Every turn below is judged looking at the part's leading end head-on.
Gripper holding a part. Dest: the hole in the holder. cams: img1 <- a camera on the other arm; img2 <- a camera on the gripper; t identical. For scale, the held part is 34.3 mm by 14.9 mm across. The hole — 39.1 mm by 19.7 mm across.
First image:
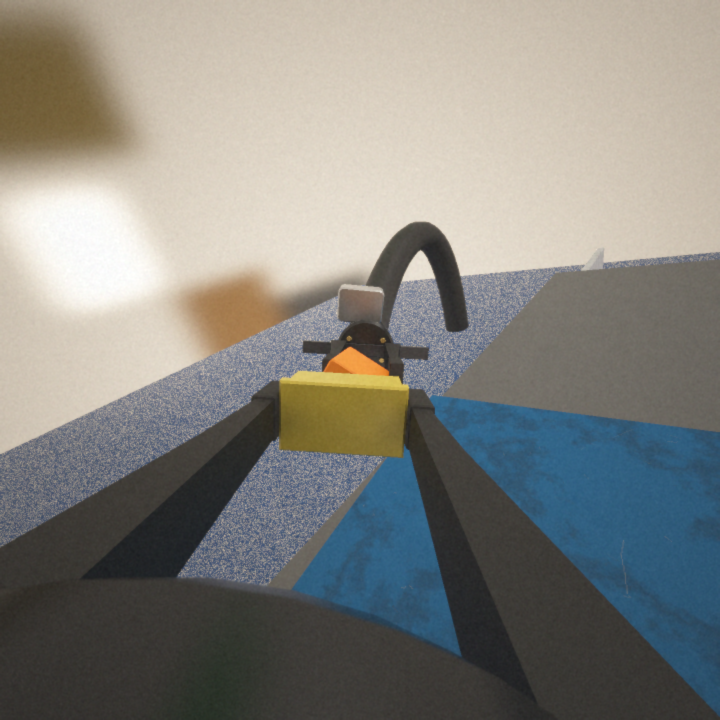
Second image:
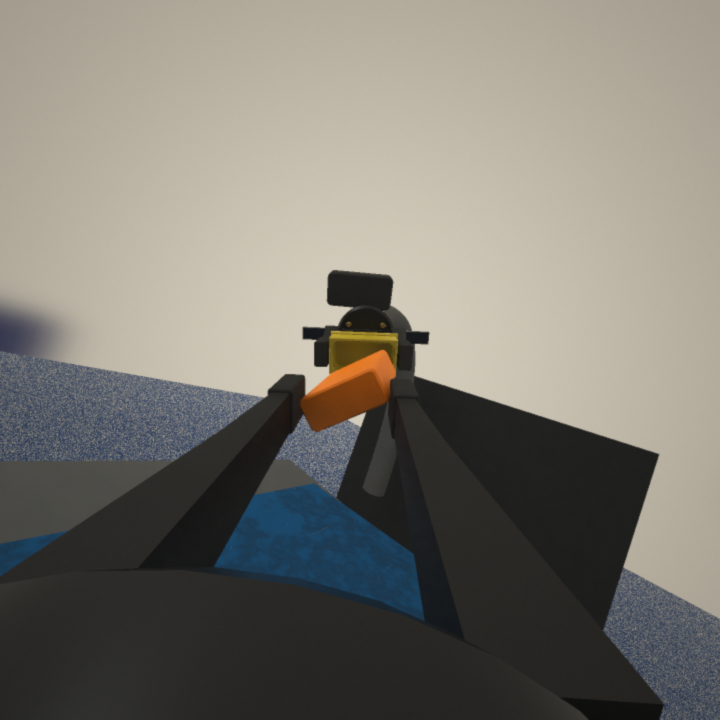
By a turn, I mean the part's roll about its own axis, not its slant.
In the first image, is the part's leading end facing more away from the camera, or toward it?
toward
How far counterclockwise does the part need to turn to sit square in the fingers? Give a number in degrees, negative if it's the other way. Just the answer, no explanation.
28
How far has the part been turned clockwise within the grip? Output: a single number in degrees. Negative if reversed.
28
